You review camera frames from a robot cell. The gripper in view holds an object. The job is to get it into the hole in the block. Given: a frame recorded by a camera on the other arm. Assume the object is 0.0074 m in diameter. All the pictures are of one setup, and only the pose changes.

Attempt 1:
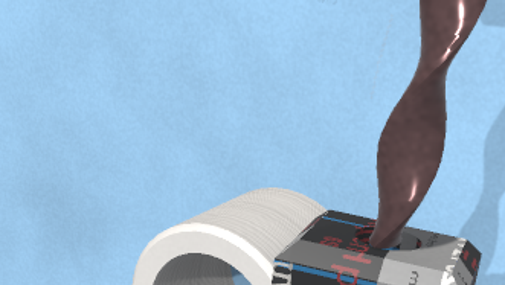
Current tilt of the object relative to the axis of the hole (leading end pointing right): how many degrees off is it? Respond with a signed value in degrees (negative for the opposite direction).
-5

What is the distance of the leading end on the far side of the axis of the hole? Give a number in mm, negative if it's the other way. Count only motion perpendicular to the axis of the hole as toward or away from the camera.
-1.6

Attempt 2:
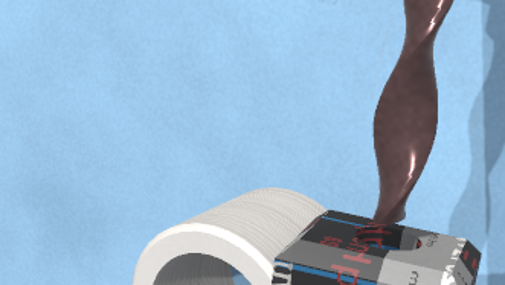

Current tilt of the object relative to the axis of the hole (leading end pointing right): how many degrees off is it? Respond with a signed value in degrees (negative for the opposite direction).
0

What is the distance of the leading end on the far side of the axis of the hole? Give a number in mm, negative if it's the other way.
+2.0

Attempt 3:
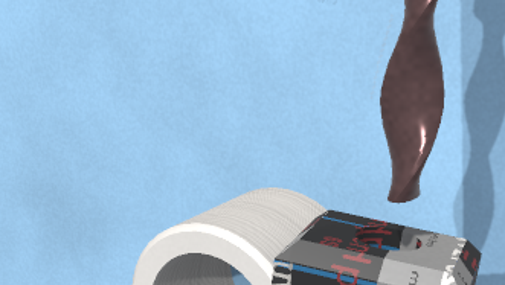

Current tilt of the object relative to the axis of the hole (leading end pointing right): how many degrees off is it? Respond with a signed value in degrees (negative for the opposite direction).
+5

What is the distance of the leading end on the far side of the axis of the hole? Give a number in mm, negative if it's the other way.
+2.9

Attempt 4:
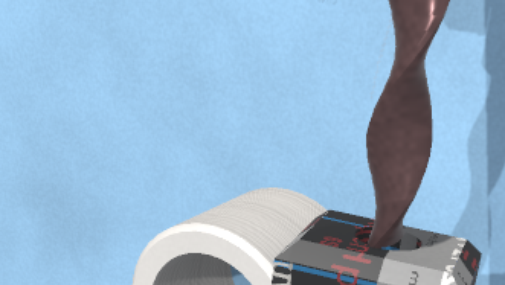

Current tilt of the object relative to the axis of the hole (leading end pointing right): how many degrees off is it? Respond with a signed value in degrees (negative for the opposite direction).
+2

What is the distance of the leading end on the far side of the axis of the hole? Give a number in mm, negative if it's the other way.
-1.3

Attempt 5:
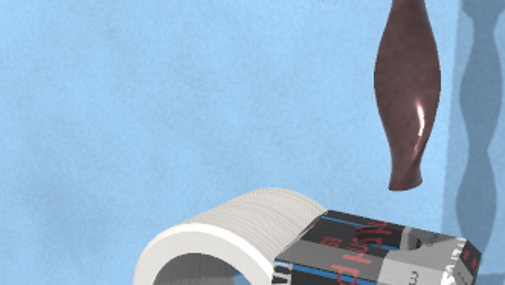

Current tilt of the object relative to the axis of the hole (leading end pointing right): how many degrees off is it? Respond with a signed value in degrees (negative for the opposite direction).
+9

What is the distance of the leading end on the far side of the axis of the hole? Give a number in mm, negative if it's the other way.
-1.8

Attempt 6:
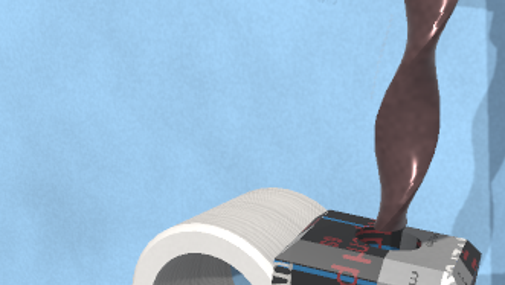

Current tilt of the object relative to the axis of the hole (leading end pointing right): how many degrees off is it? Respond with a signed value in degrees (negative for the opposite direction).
0

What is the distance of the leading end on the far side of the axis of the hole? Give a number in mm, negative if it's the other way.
0.0

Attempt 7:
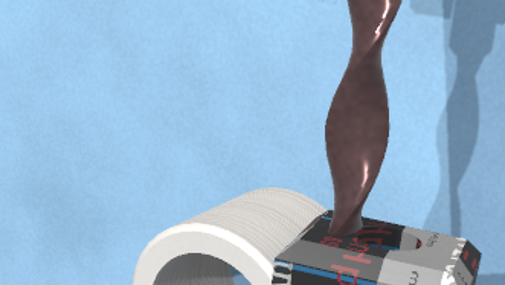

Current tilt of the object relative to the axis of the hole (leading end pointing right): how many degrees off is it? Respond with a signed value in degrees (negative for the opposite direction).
+2

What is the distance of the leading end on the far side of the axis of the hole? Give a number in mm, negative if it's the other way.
+0.7

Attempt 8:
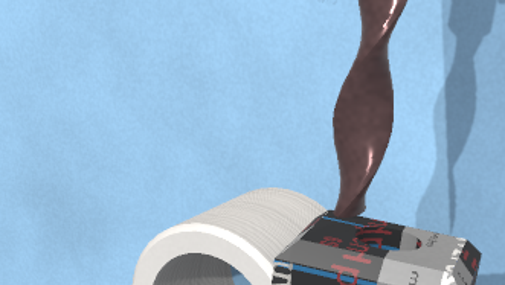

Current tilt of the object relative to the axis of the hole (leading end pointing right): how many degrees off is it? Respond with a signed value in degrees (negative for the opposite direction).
0

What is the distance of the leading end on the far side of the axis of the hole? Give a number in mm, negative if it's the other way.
+8.2
